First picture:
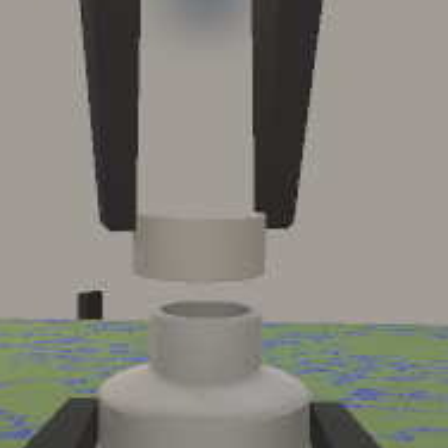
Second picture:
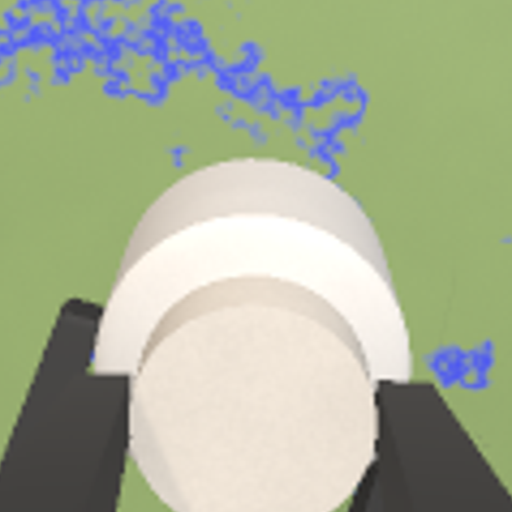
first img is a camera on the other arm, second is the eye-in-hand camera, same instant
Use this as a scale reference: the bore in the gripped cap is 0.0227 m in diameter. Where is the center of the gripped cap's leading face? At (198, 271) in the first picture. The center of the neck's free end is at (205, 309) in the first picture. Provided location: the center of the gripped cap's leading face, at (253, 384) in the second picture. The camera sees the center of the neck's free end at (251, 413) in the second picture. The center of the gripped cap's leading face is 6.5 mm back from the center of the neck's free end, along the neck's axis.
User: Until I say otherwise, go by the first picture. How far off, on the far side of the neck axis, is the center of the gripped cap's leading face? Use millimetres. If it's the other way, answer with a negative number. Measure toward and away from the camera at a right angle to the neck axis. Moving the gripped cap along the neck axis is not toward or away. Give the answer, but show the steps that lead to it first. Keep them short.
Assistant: The first picture: leading end at (198, 271), neck at (205, 309)
The second picture: leading end at (253, 384), neck at (251, 413)
Let g be the gap along the axis, d the offset away from the first picture's camera, and s the offset to the right in the first picture
s ≈ -1.5 mm
In the first picture it looks 7.5 mm out along the axis: 0.98 g + 0.19 d = 7.5
In the second picture it looks -3.2 mm out along the axis: 0.37 g - 0.89 d + 0.25 s = -3.2
Solving: g = 6.5 mm, d = 5.9 mm
Answer: 5.9
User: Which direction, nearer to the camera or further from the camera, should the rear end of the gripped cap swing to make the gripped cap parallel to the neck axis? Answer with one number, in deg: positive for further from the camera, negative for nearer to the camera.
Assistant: 0
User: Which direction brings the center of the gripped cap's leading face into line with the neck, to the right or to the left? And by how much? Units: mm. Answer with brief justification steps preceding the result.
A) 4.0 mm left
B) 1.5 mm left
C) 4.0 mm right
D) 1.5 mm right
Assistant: Leading end at (198, 271), neck at (205, 309)
Gap along the axis ≈ 6.5 mm
Pushed straight on, it lands at (198, 303)
Its miss has a component of 7.5 px to the left
Scale that way ≈ 5.06 px/mm
Offset = 7.5 / 5.06 = 1.5 mm
Answer: D
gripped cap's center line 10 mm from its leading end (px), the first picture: (198, 221)
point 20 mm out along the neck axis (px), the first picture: (206, 206)
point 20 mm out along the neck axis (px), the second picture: (249, 483)
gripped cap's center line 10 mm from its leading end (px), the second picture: (252, 417)
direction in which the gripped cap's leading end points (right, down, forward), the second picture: [0.02, -0.19, 0.98]
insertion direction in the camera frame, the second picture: [0.02, -0.19, 0.98]
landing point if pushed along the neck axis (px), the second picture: (253, 365)
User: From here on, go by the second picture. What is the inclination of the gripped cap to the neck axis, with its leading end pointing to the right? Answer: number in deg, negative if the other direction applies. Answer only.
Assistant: 0
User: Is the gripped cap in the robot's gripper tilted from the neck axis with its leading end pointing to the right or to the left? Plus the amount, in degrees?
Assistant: 0 degrees
